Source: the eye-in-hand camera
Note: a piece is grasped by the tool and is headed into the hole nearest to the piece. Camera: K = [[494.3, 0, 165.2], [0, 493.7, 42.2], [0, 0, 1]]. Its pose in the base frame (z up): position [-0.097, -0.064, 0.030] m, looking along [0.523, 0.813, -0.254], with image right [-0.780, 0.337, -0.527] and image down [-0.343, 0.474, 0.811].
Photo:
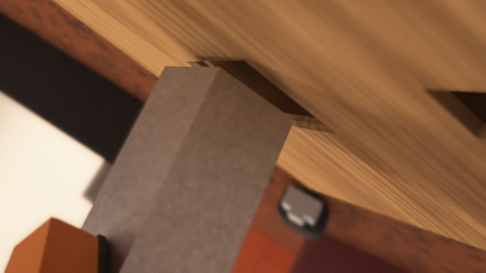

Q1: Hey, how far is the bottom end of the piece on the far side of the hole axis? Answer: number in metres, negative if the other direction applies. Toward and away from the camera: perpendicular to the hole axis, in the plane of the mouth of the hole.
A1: -0.0029

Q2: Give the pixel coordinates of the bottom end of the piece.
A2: [226, 91]

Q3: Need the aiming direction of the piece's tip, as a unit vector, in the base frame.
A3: [0.08, -0.03, -1.00]

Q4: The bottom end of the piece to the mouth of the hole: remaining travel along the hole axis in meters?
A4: 0.0025 m

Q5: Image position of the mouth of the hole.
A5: [255, 95]

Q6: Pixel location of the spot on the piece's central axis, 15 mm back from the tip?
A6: [181, 187]

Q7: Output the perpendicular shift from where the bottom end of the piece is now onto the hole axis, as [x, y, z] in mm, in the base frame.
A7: [-2.5, 4.1, 0.0]

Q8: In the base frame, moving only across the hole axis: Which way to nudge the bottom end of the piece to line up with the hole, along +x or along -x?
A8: -x

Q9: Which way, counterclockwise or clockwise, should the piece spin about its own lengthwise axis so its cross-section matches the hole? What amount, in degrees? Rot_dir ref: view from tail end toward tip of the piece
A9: 5.6° counterclockwise

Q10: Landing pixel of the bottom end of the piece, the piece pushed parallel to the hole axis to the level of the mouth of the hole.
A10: [235, 77]

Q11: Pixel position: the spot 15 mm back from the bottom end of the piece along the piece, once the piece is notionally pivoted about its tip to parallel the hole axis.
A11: [172, 182]

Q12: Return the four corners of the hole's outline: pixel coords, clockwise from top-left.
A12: [191, 64], [244, 63], [329, 130], [263, 119]

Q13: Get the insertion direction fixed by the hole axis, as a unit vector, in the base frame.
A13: [0.00, 0.00, -1.00]
